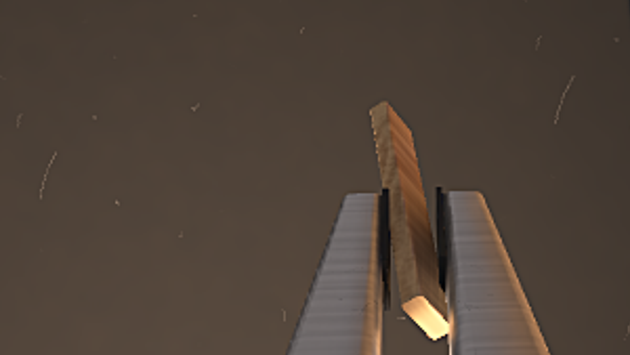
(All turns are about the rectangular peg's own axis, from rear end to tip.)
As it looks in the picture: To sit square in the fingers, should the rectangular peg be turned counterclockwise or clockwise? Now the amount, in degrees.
Clockwise, 31°
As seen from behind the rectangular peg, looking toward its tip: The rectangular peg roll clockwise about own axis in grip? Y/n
No
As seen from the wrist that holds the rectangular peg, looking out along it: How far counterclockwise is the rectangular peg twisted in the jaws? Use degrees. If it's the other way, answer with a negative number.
31
